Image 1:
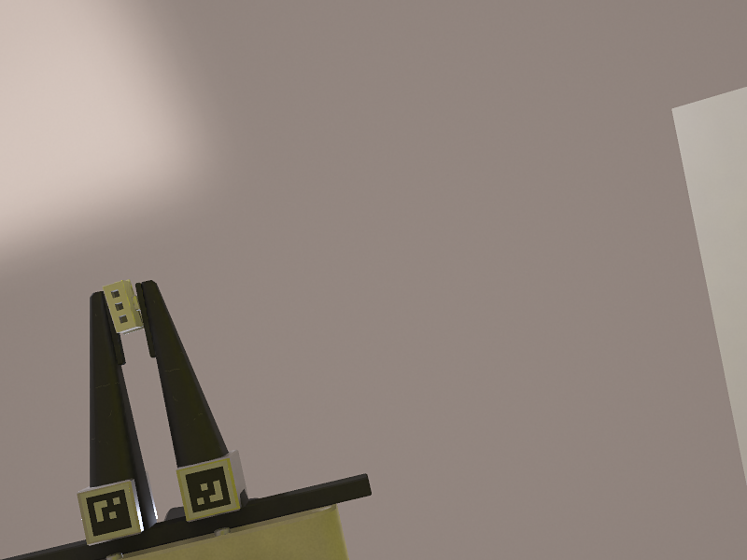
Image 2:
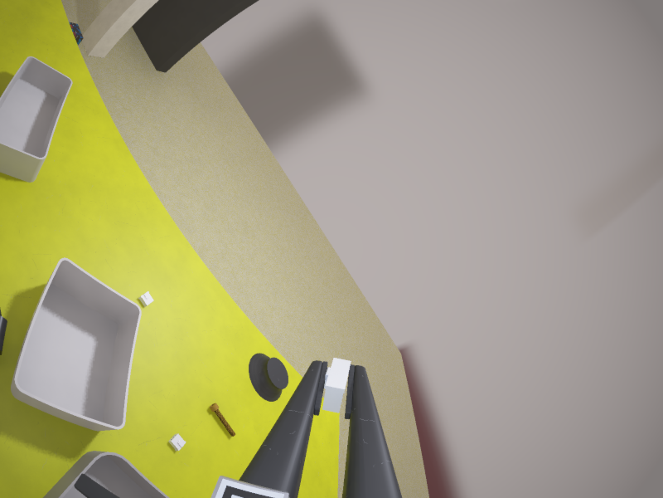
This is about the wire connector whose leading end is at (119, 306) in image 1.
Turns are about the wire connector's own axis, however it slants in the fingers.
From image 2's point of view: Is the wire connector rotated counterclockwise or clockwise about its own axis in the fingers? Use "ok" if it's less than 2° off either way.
clockwise
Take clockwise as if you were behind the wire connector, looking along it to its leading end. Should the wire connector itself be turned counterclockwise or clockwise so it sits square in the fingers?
counterclockwise
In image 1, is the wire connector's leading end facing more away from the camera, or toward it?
toward
